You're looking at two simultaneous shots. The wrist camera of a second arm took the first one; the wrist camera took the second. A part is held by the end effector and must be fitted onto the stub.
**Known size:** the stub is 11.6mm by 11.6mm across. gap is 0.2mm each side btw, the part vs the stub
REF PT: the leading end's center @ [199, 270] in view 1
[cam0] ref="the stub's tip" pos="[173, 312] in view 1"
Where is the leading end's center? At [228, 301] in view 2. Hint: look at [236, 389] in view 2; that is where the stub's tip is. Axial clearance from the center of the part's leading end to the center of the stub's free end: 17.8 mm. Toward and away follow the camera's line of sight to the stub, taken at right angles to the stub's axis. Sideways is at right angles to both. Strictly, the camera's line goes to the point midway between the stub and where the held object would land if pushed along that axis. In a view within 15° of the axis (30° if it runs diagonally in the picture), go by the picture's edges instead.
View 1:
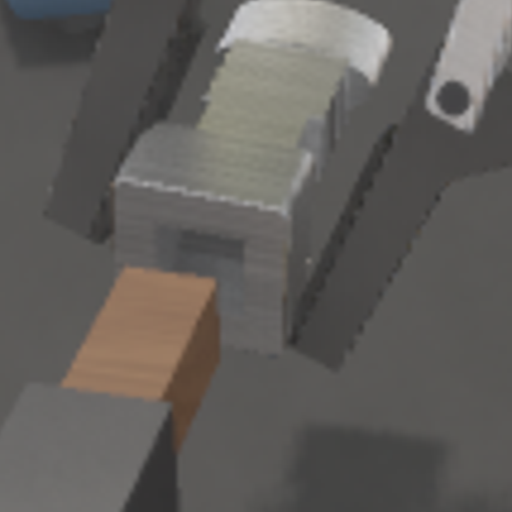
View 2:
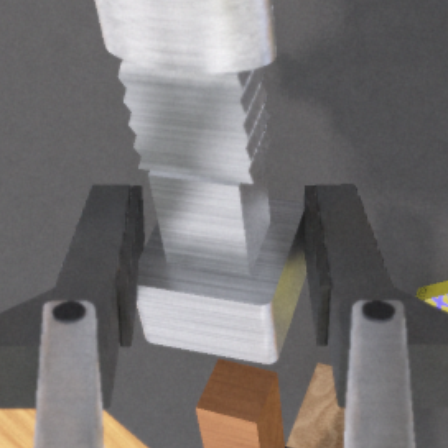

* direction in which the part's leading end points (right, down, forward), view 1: [-0.16, 0.69, -0.70]
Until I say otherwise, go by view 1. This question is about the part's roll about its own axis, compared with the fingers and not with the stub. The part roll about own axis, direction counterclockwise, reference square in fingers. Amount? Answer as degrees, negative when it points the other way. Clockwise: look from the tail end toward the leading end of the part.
-17
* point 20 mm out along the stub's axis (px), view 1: [215, 228]
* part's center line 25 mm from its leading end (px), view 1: [246, 172]
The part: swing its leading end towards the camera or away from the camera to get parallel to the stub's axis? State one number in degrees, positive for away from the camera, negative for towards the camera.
-1
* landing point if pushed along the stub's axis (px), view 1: [162, 347]
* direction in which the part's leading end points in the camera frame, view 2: [0.10, 0.69, 0.72]
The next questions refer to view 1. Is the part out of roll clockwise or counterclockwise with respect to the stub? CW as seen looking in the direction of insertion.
counterclockwise
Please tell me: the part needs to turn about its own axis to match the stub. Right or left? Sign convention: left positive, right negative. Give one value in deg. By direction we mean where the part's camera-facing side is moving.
4
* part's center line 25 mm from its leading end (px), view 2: [212, 197]
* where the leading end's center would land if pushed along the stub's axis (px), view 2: [237, 364]
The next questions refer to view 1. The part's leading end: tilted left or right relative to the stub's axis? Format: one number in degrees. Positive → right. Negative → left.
0
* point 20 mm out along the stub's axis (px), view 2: [226, 319]
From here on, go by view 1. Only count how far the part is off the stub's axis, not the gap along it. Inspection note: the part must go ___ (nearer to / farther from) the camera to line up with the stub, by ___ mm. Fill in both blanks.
Nearer to, 6 mm
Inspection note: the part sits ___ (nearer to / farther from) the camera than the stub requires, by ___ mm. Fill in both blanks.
Farther from, 6 mm
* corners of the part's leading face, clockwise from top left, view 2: [186, 244], [310, 263], [276, 366], [142, 342]
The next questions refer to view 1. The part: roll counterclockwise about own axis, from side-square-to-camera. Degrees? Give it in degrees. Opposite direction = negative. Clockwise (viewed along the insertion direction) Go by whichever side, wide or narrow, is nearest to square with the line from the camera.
-20
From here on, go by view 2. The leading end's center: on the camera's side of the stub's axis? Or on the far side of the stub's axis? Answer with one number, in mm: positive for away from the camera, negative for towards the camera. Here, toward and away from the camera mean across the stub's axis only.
6
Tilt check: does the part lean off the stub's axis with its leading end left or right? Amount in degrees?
0°
